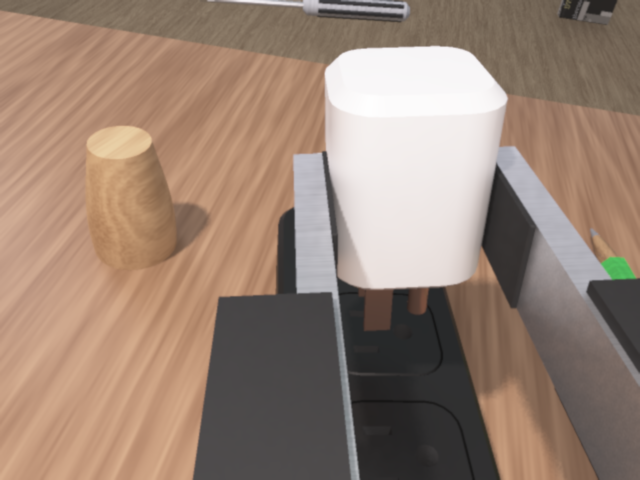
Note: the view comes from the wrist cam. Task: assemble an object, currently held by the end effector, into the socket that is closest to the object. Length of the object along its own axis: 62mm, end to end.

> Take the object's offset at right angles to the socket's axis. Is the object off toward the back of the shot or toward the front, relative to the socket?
Toward the front
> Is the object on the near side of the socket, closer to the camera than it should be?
Yes
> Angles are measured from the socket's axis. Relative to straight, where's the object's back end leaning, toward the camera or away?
It's leaning away from the camera.
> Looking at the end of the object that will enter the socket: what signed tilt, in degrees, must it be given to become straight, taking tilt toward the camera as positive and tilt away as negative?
-4.3°
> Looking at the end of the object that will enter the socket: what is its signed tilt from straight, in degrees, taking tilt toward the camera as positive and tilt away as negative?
4.3°
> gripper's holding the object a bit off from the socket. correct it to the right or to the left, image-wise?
to the left
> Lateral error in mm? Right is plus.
1.6 mm
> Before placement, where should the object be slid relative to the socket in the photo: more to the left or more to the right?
It should be slid more to the left.
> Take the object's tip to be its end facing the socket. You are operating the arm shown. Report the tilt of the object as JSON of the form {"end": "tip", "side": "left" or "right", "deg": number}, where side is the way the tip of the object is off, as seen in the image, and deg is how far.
{"end": "tip", "side": "right", "deg": 7.1}
